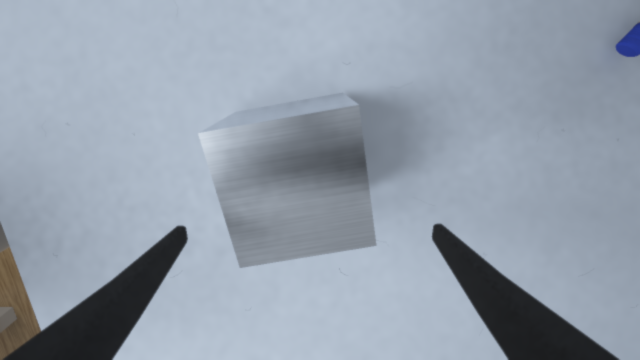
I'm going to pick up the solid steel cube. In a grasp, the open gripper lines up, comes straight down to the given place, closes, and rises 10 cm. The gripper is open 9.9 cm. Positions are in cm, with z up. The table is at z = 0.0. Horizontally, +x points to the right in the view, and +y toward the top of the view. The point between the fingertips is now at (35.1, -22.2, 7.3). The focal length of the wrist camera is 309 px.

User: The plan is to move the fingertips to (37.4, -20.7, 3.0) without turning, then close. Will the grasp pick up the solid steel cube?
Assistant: No.

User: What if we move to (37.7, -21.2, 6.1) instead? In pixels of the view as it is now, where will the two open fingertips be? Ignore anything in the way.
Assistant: (255, 195) and (483, 194)

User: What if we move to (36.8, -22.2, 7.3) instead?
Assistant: (231, 232) and (474, 230)

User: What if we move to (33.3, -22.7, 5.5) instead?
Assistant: (162, 223) and (378, 221)

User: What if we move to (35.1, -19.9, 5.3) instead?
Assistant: (196, 162) and (422, 162)

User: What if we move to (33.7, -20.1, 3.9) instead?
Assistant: (178, 159) and (383, 158)

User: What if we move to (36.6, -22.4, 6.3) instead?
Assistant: (231, 224) and (457, 223)

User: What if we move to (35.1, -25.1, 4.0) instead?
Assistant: (217, 249) and (403, 247)
